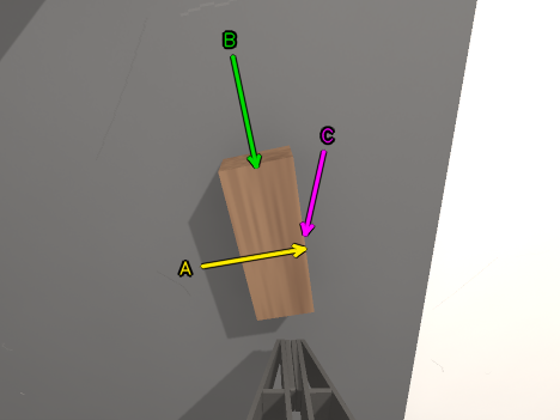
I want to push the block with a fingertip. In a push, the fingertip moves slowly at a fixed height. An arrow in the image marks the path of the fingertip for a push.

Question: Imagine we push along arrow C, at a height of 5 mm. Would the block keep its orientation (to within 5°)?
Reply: Yes
